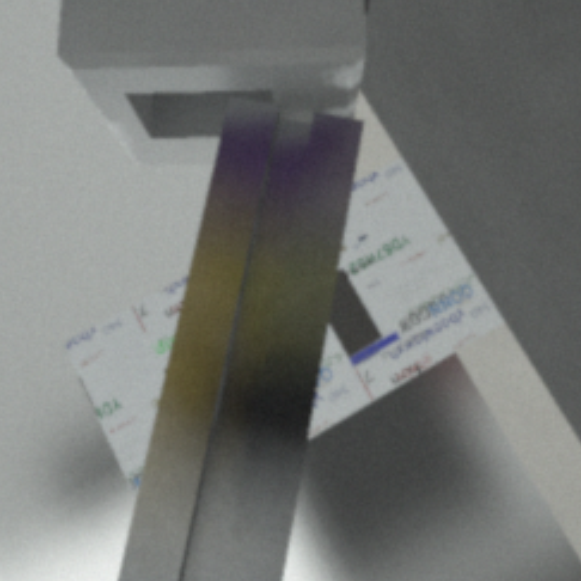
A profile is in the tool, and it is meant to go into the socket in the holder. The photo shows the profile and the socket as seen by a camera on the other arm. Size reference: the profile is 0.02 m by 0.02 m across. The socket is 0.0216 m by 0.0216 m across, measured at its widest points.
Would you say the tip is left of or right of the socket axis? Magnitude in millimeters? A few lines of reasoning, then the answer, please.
Tip at (297,129), socket at (206,116)
Gap along the axis ≈ 2.3 mm
Pushed straight in, it lands at (296,116)
Its miss has a component of 90.3 px right
Scale that way ≈ 6.33 px/mm
Offset = 90.3 / 6.33 = 14.3 mm
=> right, 14.3 mm
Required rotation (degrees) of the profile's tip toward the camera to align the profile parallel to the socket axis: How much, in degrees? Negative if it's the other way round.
-1
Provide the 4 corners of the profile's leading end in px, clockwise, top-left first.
(229,96), (364,120), (355,159), (239,137)
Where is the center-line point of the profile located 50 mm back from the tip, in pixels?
(228,465)
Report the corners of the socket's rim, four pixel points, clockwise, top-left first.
(123,93), (272,89), (277,136), (150,138)
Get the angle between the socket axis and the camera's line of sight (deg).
71°
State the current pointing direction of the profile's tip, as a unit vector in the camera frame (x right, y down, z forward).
[0.20, -0.93, 0.30]
